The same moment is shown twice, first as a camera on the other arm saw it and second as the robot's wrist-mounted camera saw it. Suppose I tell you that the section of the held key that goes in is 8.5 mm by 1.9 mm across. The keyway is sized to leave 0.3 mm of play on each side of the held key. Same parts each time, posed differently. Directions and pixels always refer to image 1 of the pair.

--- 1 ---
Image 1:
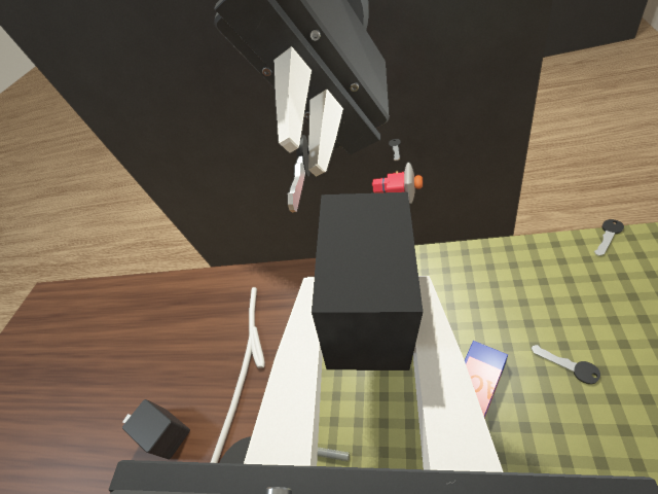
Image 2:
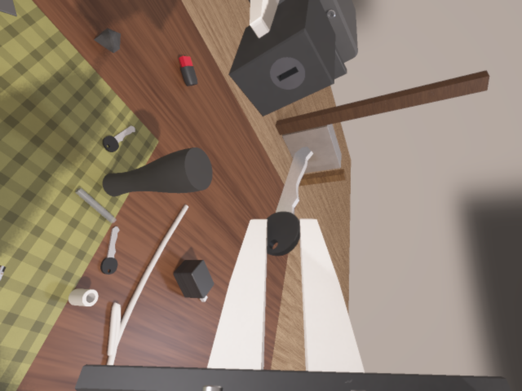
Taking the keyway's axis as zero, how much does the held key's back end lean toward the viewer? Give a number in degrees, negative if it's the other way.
-12

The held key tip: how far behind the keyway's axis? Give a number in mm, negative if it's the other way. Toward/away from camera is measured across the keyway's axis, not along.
9.7

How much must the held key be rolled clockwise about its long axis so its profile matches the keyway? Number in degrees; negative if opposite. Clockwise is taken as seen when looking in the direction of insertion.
-2

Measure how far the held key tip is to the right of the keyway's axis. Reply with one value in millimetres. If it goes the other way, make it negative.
-27.2

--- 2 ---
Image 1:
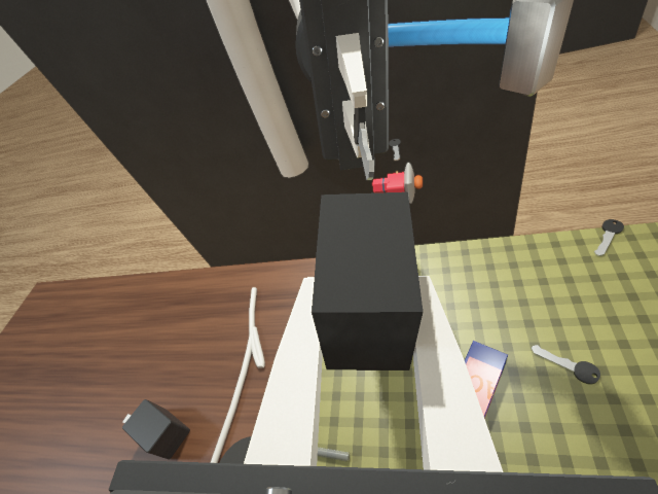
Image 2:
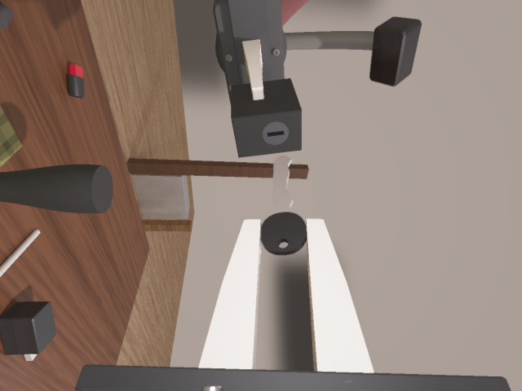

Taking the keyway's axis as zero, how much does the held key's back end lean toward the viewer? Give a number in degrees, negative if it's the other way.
-7

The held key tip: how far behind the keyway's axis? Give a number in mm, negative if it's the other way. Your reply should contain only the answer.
-1.0

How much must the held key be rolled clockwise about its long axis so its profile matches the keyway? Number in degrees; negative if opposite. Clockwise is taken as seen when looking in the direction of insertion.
6

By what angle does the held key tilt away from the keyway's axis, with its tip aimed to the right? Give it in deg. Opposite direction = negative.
6

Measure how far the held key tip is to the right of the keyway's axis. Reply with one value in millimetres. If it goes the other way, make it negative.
1.9

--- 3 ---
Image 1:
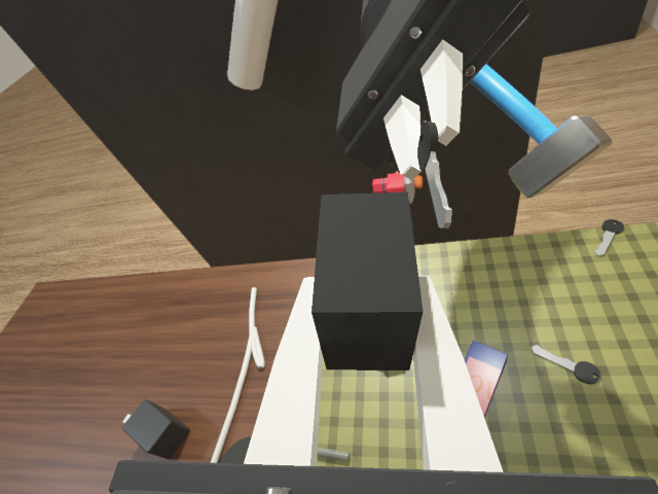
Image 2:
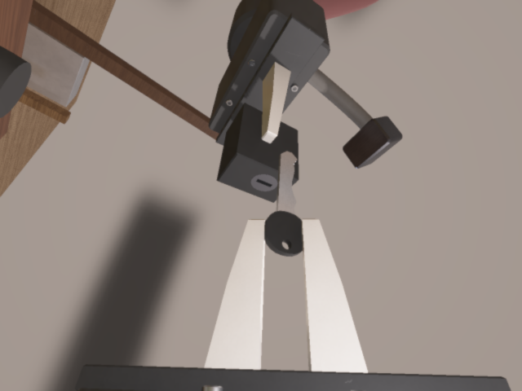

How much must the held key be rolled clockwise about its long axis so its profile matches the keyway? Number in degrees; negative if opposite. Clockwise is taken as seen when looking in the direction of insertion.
8

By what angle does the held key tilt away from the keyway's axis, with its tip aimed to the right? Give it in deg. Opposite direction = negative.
2

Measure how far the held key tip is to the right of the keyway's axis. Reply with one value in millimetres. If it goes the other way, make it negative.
25.5
